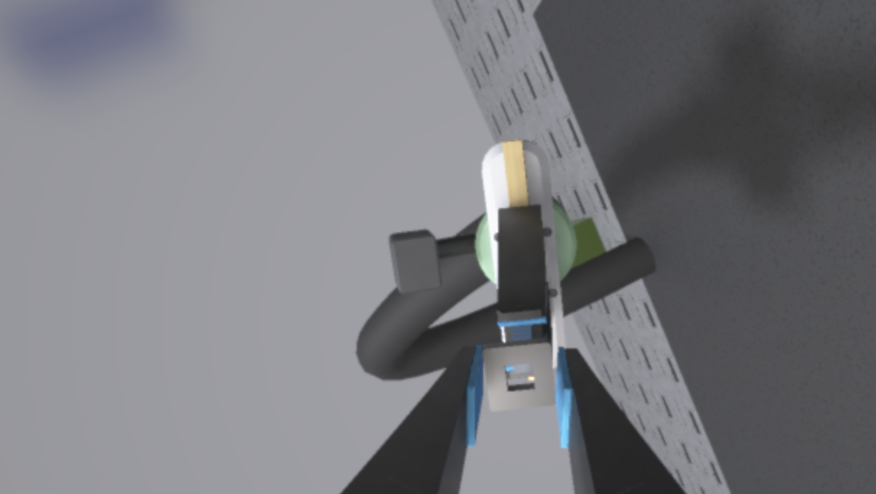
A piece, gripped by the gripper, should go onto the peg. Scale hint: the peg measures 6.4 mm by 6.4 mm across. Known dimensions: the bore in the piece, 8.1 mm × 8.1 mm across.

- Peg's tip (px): (522, 363)
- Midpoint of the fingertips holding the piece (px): (519, 371)
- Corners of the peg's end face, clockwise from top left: (511, 354), (531, 352), (533, 371), (513, 373)
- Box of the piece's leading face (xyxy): [483, 337, 555, 404]
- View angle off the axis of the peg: 22°
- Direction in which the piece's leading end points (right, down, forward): [-0.02, -0.30, 0.95]
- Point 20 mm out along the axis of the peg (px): (522, 389)
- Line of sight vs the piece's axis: 22°
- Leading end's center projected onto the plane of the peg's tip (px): (520, 362)
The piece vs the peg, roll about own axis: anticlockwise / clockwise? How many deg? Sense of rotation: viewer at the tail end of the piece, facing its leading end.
0°
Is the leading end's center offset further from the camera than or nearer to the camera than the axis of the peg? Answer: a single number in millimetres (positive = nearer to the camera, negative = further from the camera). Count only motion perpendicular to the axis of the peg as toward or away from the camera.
0
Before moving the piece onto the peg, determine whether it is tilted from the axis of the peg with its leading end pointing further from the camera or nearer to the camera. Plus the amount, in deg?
0°
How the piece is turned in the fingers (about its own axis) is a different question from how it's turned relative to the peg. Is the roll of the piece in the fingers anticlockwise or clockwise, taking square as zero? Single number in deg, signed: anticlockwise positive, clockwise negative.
7
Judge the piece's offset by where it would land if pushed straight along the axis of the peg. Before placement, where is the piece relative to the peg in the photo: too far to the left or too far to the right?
It's too far to the left.
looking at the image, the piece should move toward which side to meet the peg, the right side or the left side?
the right side
